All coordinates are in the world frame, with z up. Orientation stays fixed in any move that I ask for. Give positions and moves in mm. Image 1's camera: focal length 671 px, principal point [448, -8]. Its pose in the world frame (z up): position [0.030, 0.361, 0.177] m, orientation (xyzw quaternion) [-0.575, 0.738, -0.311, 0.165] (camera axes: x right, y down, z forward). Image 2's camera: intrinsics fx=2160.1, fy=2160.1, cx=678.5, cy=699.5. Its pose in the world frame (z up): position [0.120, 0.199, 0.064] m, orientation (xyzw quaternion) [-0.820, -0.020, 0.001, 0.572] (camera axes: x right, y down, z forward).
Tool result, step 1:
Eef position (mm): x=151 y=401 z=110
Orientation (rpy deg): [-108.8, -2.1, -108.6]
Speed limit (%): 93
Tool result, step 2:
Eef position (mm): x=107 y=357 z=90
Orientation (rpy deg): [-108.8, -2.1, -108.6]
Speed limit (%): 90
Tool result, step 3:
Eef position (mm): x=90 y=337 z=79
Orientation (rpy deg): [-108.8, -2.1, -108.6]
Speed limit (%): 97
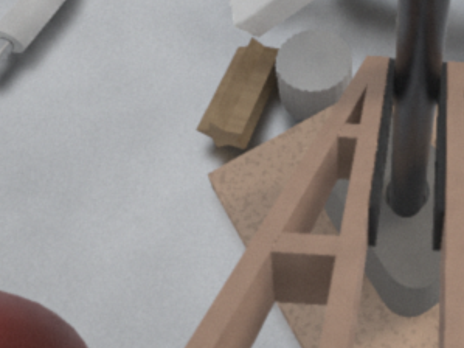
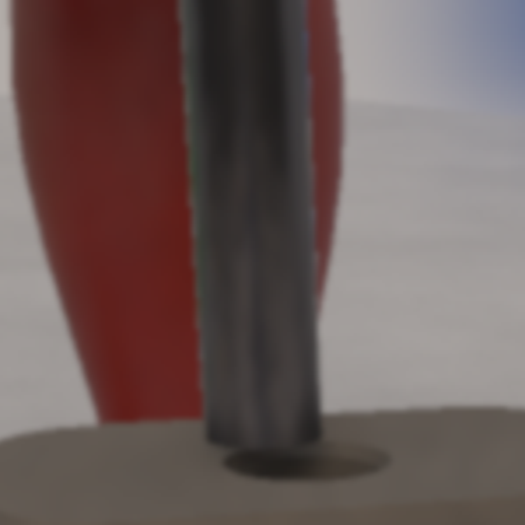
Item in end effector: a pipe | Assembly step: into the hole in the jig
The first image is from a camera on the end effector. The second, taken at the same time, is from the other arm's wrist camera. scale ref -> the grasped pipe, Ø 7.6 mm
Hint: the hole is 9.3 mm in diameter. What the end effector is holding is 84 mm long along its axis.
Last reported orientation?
[-108.8, -2.1, -108.6]
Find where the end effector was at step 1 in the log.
x=151 y=401 z=110
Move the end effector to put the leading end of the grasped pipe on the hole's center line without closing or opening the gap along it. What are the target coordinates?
x=93 y=336 z=79
